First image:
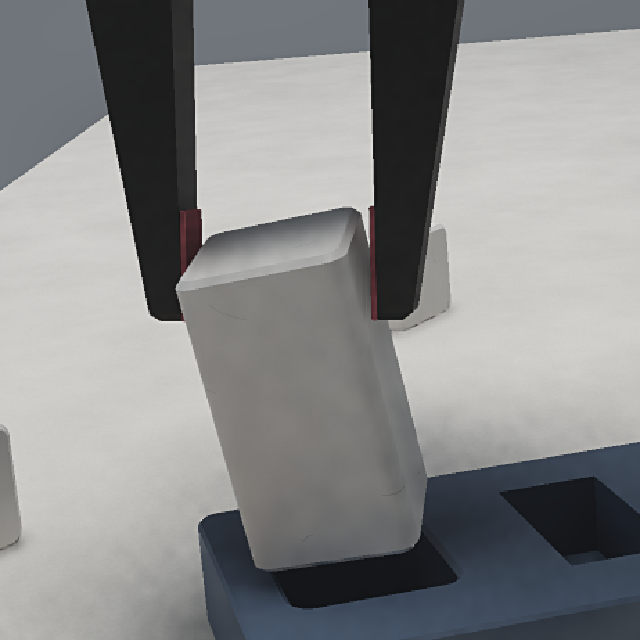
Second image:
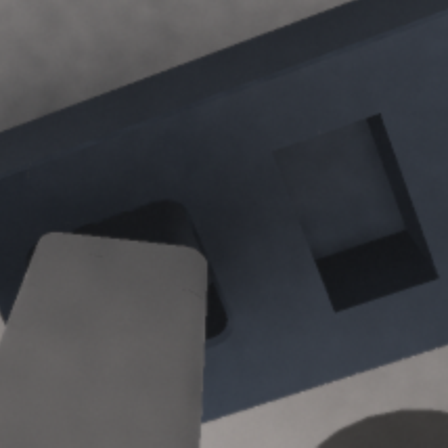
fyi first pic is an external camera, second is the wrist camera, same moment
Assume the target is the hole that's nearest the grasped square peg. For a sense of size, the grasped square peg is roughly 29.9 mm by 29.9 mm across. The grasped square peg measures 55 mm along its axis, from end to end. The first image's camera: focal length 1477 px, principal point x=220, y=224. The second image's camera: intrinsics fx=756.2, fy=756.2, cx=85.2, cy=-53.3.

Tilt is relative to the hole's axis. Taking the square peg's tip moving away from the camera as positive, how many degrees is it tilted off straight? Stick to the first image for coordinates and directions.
2°
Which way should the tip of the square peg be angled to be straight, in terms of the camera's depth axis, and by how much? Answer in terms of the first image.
Toward the camera, 2°
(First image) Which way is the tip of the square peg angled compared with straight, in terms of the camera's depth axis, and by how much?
Away from the camera, 2°
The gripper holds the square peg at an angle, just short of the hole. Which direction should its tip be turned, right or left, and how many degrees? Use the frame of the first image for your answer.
Left, 9 degrees
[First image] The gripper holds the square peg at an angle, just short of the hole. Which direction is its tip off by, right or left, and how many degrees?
Right, 9 degrees
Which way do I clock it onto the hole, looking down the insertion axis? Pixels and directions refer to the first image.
Counterclockwise
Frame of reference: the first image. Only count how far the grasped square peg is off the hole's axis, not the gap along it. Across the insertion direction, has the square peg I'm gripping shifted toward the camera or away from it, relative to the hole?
It has shifted away from the camera.
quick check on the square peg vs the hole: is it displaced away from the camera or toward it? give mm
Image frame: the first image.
away from the camera, 2 mm
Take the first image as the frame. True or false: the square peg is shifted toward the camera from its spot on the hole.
False
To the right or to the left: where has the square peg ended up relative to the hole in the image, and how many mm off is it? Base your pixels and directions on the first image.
To the left, 2 mm
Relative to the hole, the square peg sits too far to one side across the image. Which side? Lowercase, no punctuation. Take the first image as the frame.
left
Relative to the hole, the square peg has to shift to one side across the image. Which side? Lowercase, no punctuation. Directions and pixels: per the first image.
right
